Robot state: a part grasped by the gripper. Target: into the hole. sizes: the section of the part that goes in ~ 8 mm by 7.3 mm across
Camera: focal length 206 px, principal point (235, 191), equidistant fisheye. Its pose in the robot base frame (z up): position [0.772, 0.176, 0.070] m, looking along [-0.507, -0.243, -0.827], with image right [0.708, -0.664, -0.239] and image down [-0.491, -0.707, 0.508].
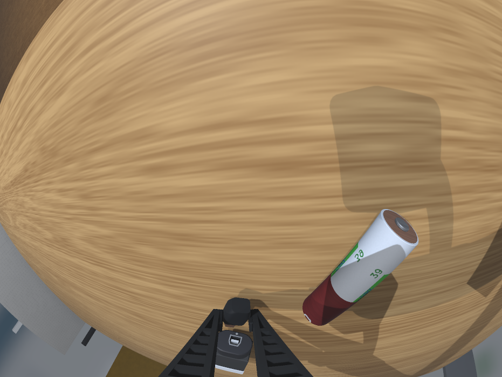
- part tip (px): (229, 322)
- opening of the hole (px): (234, 340)
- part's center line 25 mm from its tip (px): (239, 308)
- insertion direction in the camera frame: [-0.04, 0.85, 0.53]
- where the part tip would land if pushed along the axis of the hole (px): (229, 339)
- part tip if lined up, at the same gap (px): (236, 324)
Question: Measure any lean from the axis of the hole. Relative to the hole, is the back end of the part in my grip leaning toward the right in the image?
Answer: Yes
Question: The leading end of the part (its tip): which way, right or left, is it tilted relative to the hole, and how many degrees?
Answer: Left, 12°
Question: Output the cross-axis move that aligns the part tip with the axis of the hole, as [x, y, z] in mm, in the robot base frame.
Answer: [3.6, -3.7, 0.2]
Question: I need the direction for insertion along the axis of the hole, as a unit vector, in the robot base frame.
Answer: [-0.71, -0.70, 0.00]
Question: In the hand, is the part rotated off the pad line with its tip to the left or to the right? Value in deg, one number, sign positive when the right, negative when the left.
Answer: -14
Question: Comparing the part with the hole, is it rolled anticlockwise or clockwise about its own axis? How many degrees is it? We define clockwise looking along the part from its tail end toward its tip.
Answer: Unclear from this view: somewhere between 9° anticlockwise and 37° anticlockwise. I'd look again from closer, or from another side.
